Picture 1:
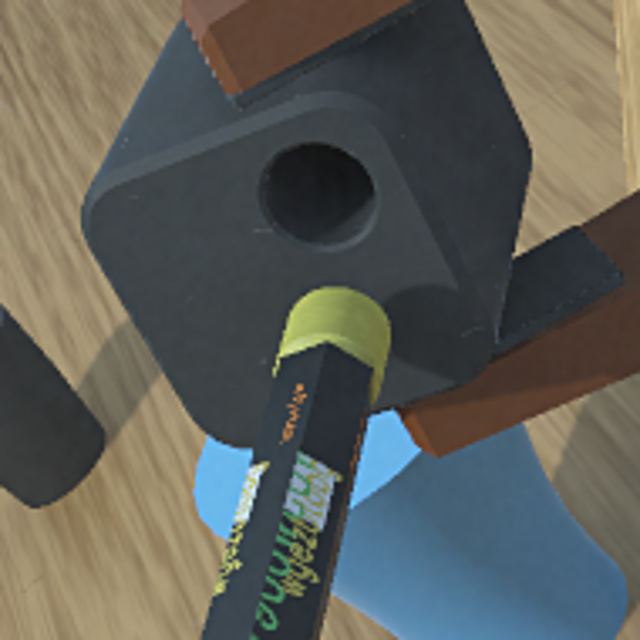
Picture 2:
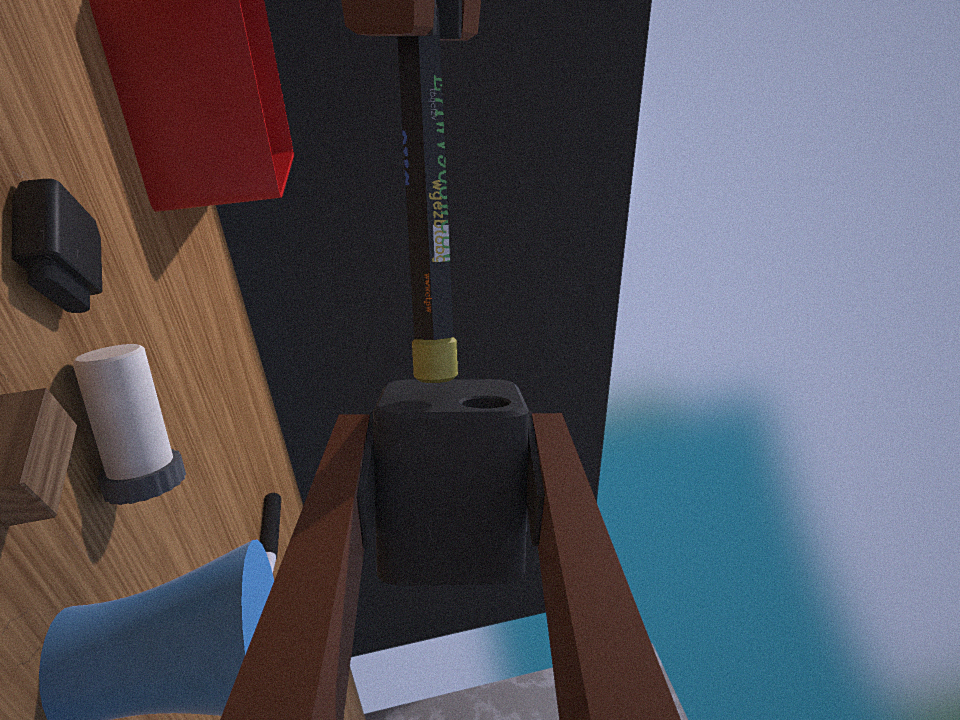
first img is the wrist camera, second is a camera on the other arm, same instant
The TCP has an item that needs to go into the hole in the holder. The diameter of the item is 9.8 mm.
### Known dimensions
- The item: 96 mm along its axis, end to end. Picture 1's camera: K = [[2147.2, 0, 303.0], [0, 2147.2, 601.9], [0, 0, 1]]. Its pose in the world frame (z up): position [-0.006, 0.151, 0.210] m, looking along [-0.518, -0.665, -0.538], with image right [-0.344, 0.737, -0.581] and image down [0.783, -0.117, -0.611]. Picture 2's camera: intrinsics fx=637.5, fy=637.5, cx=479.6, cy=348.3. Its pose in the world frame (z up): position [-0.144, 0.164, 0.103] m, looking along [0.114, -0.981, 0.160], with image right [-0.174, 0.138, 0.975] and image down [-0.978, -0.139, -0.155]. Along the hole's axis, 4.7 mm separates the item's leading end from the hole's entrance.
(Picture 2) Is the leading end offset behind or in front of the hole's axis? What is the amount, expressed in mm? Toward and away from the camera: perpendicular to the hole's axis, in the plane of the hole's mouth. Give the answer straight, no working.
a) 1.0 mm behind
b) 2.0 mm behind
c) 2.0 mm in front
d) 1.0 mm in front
b
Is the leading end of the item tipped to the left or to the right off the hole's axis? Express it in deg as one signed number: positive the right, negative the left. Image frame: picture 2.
+2
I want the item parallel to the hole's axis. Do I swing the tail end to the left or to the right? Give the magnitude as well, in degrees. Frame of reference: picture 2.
2° right
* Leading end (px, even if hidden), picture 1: [340, 325]
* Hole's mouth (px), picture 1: [318, 197]
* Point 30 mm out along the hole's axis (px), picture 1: [256, 373]
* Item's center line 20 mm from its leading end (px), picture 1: [308, 453]
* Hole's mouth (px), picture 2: [485, 401]
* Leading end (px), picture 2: [436, 379]
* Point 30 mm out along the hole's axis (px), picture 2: [486, 265]
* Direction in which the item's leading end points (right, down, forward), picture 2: [0.04, 0.98, 0.17]
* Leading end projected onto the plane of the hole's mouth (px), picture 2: [436, 399]
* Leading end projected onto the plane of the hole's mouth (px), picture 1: [348, 300]
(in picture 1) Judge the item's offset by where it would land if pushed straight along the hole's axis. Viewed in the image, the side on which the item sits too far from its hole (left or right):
Right
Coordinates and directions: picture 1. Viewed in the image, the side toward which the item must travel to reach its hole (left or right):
Left
